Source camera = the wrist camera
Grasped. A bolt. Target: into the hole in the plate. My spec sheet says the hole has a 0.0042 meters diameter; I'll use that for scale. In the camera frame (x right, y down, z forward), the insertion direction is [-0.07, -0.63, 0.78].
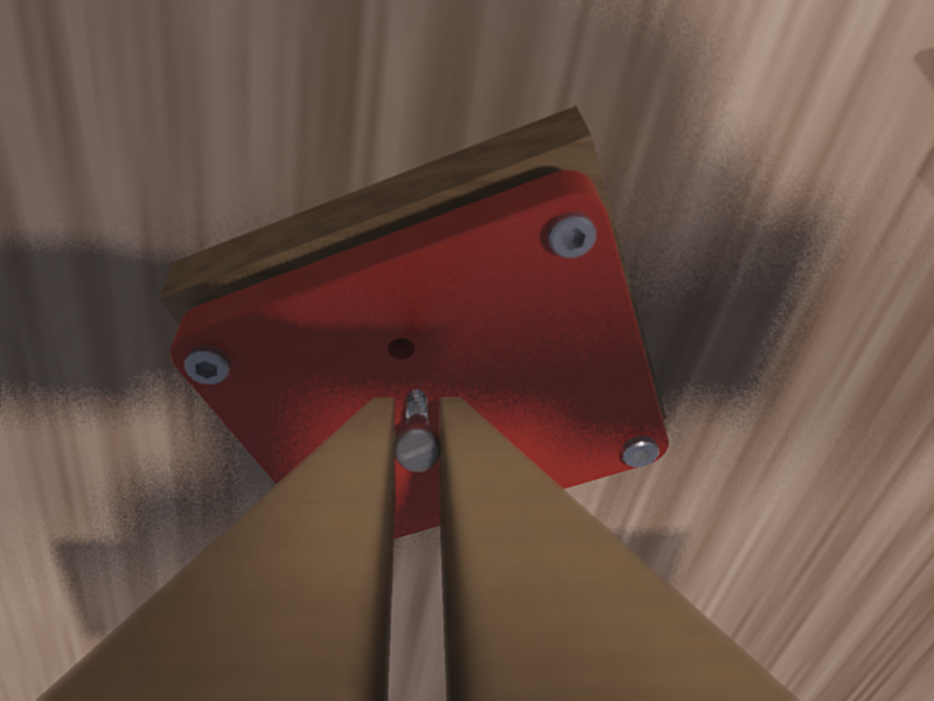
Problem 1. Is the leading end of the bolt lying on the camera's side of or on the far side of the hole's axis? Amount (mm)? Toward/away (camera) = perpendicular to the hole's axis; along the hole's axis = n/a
far side, 3.7 mm

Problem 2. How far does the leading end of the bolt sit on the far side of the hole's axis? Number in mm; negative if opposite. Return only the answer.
3.7
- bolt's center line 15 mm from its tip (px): (417, 440)
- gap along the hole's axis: 7.3 mm
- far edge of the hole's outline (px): (401, 359)
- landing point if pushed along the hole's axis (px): (416, 367)
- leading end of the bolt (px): (417, 398)

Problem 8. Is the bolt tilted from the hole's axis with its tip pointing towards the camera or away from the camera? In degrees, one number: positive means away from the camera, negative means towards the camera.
21.6

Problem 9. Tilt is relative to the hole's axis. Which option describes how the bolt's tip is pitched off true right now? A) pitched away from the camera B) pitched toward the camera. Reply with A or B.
A
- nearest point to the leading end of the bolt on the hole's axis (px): (401, 380)
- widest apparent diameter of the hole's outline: 27 px
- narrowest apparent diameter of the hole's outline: 21 px
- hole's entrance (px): (401, 348)
